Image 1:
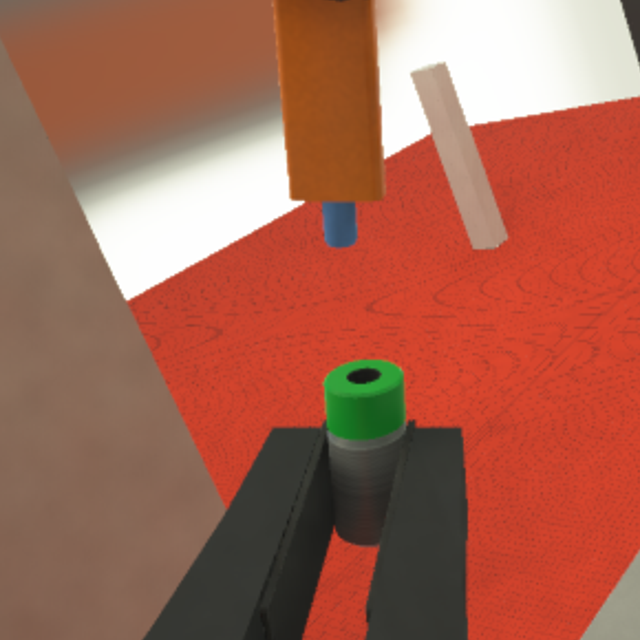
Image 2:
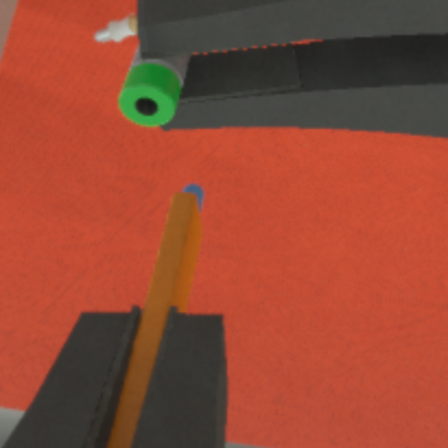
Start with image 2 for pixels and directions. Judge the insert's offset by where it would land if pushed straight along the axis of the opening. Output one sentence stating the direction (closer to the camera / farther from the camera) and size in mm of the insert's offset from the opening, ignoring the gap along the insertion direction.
The insert is 6 mm closer to the camera.
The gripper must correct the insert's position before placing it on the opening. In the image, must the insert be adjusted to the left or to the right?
To the left
